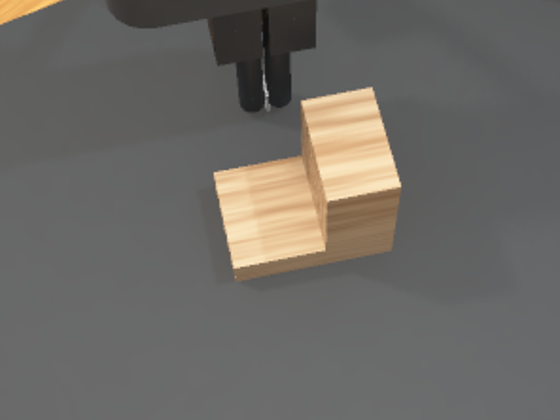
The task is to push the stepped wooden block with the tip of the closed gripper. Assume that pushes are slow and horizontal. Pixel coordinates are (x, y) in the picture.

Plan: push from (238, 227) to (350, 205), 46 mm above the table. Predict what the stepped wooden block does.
It slides, and turns counterclockwise by about 35° (seen from above).
